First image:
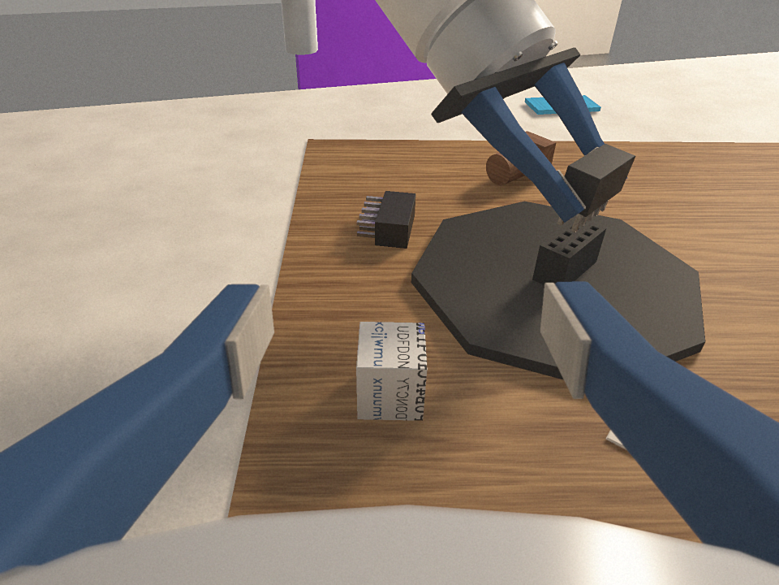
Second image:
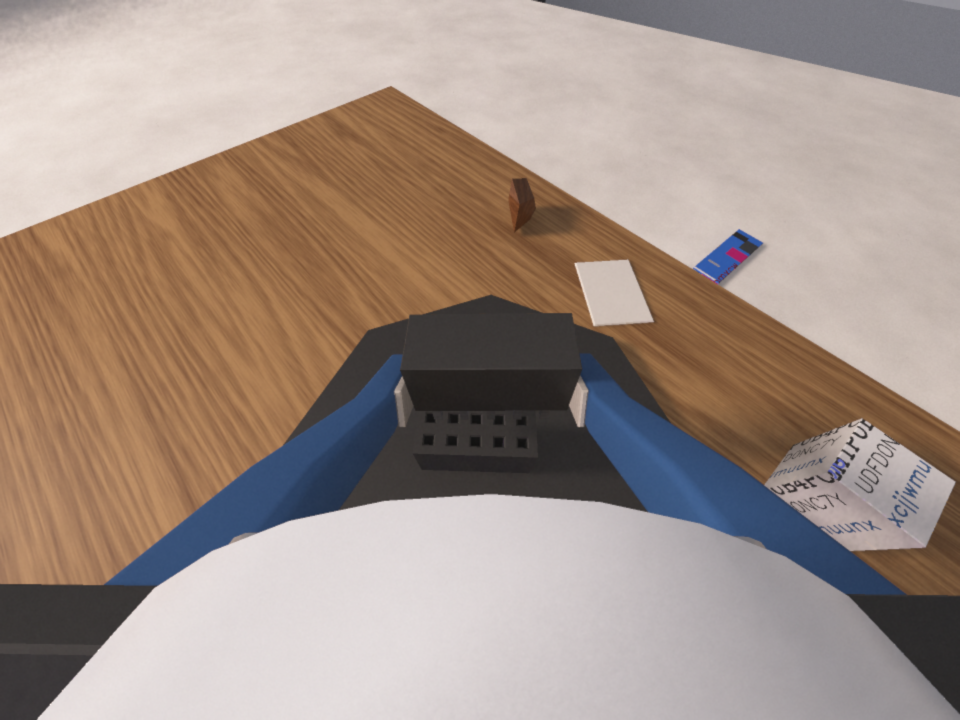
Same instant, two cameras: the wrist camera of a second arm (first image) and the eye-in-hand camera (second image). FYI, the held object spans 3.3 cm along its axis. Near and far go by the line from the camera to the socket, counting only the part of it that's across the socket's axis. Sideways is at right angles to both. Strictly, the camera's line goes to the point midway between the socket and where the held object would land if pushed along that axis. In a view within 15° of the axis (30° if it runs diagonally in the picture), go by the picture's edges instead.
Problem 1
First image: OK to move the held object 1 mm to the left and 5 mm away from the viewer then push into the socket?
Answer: Not yet. Tilt the held object's back end 5.6 deg to the left, pivoting on its bottom. Then make that move, and slide it straight in.

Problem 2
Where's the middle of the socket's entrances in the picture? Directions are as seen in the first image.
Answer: (573, 236)

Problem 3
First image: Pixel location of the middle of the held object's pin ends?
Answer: (581, 216)

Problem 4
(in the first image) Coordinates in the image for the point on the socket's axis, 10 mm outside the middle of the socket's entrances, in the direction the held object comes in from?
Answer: (578, 220)

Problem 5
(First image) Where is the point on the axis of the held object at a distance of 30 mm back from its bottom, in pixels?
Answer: (601, 165)

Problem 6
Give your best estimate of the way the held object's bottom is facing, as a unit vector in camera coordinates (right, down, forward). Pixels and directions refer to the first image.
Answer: [-0.11, 0.76, 0.64]

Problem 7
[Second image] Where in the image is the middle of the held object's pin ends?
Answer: (490, 404)

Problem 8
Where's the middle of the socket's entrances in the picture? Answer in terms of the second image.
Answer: (476, 429)

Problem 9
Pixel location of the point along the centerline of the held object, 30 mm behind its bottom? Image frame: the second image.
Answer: (490, 345)

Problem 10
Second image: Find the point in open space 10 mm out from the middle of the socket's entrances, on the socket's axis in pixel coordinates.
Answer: (476, 419)

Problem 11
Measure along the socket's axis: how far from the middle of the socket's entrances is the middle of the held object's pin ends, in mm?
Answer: 16 mm

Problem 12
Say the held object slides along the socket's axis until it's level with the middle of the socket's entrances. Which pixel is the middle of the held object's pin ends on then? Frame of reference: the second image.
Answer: (489, 422)

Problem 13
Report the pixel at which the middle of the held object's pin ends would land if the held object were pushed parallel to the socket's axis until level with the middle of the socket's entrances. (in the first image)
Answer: (574, 241)

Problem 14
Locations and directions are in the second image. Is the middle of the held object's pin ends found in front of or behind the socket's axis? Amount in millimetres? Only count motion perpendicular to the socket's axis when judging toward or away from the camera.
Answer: Behind, 3 mm

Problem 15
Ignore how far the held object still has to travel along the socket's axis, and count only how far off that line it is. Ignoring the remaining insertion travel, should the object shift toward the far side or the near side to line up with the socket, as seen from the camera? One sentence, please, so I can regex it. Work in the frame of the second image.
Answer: It should shift toward the near side.
